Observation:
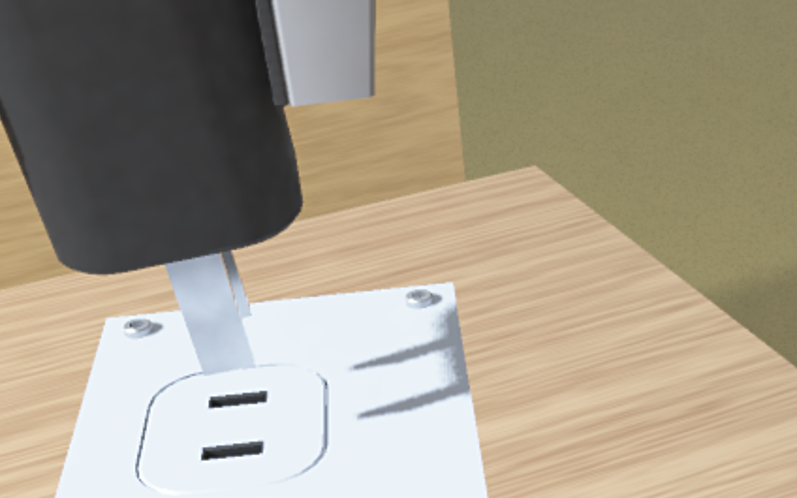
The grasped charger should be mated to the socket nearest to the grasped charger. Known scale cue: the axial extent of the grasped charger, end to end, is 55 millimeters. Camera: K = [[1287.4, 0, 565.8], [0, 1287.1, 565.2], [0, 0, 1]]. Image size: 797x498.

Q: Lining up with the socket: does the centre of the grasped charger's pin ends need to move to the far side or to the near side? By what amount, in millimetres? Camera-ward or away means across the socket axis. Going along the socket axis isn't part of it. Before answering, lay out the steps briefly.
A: Lower end at [229, 344], socket at [235, 424]
Gap along the axis ≈ 12.6 mm
Pushed straight in, it lands at [248, 428]
Its miss has a component of 6.4 px to the near side
Scale that way ≈ 3.93 px/mm
Offset = 6.4 / 3.93 = 1.6 mm
So: Far side, 1.6 mm

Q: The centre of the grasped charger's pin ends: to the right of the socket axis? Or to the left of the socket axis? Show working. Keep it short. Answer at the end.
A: Lower end at [229, 344], socket at [235, 424]
Gap along the axis ≈ 12.6 mm
Pushed straight in, it lands at [248, 428]
Its miss has a component of 12.1 px right
Scale that way ≈ 7.7 px/mm
Offset = 12.1 / 7.7 = 1.6 mm
So: Right

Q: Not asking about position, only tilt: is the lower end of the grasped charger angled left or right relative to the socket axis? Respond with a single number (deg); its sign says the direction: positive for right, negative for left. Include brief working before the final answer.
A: Lower end at [229, 344]
30 mm back along its center line: [152, 112]
If it were straight, that would be at [173, 107]
The difference has a component of 21.8 px left
At about 9.22 px/mm, that's 21.8 / 9.22 = 2.4 mm
Its upper end leans asin(2.4 / 30) = 5° that way, so its lower end points right
So: +5

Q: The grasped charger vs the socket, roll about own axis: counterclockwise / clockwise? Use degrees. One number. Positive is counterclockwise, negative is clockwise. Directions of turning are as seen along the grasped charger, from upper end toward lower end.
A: +4
